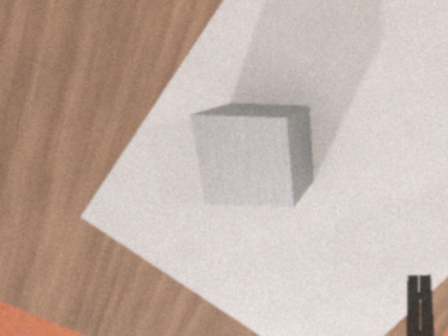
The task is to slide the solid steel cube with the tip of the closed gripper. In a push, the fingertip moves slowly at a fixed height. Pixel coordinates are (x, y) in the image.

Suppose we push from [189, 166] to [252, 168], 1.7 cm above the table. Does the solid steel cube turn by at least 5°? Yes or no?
Yes

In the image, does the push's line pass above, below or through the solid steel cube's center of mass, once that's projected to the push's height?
Below it

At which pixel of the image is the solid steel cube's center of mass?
[260, 152]

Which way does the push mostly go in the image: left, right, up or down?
right
